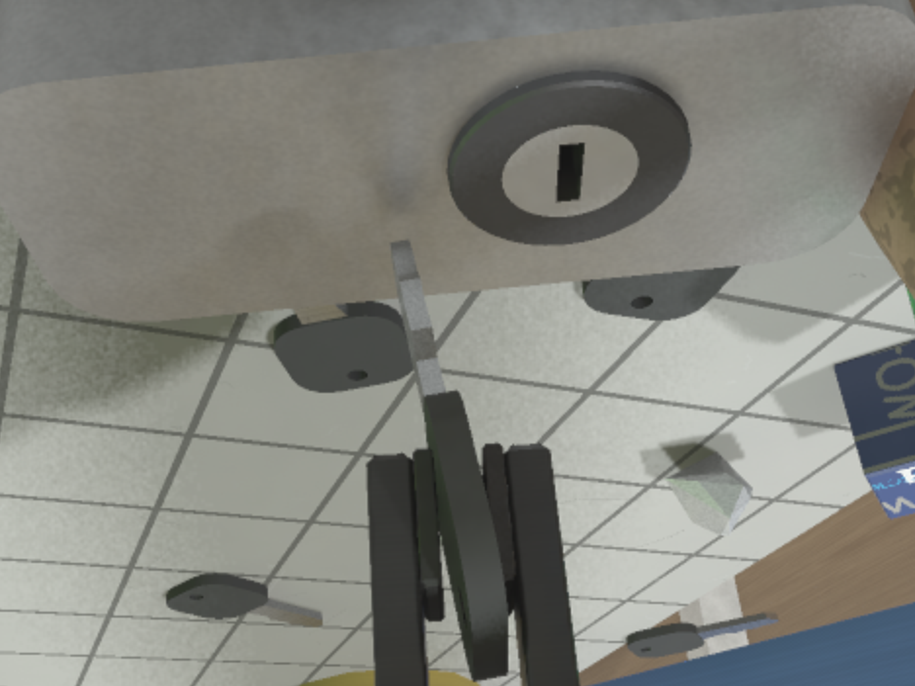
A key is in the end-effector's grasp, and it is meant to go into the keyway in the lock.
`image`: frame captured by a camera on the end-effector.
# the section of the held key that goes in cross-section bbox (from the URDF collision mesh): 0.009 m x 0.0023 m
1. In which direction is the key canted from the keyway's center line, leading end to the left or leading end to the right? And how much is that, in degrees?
left, 6 deg
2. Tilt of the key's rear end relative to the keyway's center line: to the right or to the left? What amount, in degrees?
right, 6 deg
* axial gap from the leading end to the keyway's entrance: 1.8 mm
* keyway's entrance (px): [569, 173]
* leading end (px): [400, 249]
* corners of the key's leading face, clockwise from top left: [389, 242], [409, 239], [410, 255], [391, 258]
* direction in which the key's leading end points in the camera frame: [-0.18, -0.81, 0.56]
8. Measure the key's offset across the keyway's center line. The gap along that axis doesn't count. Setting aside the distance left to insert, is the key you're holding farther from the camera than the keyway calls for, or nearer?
Farther
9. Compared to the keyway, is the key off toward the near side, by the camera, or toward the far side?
Toward the far side, 7.0 mm.
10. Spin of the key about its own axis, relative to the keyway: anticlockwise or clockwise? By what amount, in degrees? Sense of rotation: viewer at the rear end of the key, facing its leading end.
clockwise, 1 deg
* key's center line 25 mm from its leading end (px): [439, 423]
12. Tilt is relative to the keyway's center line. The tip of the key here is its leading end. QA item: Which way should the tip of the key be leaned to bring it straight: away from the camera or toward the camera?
The tip should be leaned 6° toward the camera.
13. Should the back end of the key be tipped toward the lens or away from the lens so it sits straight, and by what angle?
Away from the lens, 6°
